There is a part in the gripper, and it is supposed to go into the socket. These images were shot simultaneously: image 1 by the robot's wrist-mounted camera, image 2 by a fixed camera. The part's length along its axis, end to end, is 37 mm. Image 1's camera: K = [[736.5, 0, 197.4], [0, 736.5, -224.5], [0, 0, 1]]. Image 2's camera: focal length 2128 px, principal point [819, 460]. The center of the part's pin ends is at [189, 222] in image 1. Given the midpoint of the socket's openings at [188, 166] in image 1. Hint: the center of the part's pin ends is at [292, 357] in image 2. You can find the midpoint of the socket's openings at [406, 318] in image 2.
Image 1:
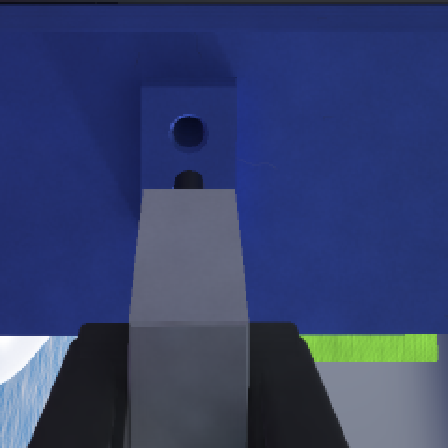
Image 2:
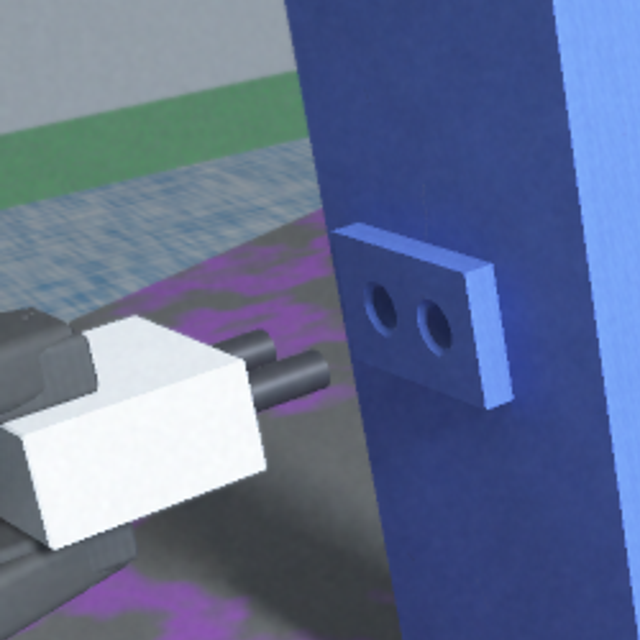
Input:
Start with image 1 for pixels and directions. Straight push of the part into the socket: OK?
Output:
Yes. It's lined up and straight, so push it straight in.

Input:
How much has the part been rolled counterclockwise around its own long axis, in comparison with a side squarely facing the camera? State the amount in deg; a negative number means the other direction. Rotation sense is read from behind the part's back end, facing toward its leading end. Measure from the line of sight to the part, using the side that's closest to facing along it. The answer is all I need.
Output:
0

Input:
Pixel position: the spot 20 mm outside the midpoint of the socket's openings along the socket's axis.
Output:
[188, 237]

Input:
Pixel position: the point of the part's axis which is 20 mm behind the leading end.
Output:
[188, 316]

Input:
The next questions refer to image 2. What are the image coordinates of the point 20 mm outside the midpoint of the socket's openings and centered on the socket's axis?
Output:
[262, 368]

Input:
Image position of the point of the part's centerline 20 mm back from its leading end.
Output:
[136, 412]

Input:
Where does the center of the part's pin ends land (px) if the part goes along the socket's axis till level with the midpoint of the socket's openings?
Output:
[407, 317]

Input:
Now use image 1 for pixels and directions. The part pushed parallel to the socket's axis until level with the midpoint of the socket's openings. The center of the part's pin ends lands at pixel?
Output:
[189, 167]
